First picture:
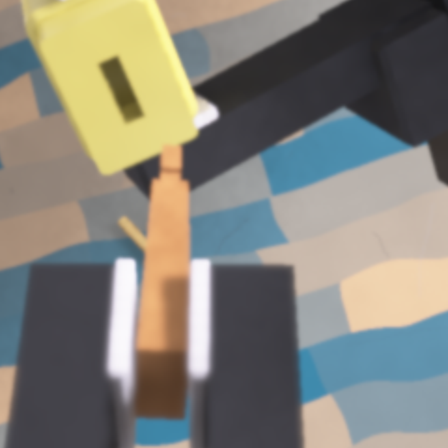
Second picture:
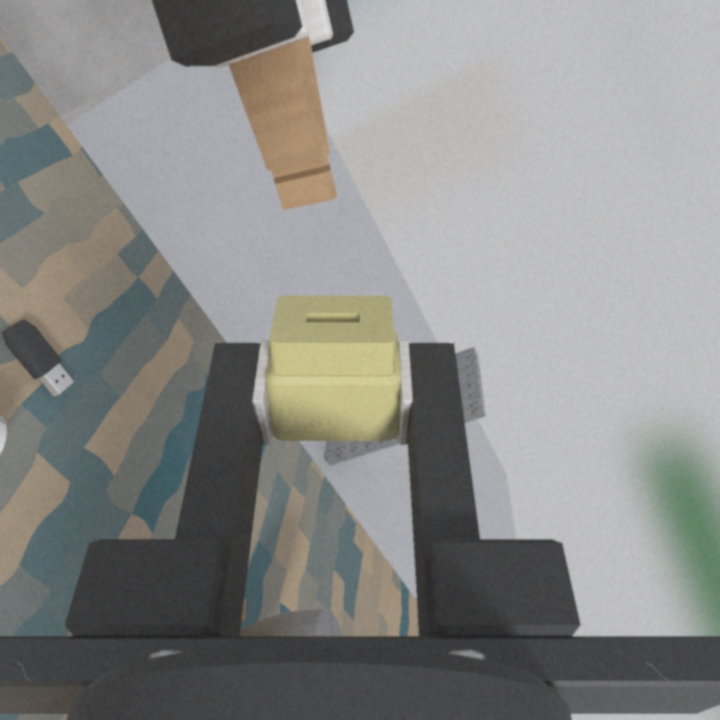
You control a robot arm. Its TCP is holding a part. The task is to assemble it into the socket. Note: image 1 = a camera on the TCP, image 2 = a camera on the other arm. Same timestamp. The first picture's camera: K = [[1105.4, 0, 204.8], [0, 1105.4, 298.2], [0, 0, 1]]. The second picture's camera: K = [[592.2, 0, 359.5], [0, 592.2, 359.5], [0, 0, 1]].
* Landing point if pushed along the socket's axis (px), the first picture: (144, 101)
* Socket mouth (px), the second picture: (333, 317)
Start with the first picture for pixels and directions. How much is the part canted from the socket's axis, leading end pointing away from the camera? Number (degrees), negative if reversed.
-16
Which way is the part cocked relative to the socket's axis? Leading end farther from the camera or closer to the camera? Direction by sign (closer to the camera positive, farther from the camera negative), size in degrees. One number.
+16
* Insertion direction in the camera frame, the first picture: [-0.18, -0.52, 0.84]
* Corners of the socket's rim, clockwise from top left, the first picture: (97, 63), (117, 54), (145, 116), (125, 124)
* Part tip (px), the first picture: (170, 170)
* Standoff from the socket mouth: 23.1 mm
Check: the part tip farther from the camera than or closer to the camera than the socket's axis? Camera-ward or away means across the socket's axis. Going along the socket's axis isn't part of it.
Farther
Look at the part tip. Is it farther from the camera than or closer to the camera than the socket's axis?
Farther
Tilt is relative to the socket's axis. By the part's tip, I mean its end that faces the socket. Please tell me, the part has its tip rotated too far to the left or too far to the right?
Too far to the right.
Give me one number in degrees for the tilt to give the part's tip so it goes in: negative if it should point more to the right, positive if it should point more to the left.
+15°
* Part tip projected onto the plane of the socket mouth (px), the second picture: (316, 324)
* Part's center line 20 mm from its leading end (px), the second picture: (272, 65)
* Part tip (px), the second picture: (309, 203)
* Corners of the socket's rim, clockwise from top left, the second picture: (306, 313), (359, 313), (359, 322), (305, 322)
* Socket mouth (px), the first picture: (121, 90)
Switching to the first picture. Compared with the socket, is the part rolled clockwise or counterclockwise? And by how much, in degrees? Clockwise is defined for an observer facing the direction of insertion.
Clockwise, 23 degrees
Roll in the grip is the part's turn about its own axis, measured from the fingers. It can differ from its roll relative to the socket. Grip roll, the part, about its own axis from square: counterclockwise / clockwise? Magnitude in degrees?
Clockwise, 4 degrees
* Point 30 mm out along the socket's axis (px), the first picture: (152, 182)
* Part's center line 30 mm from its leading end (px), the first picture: (162, 369)
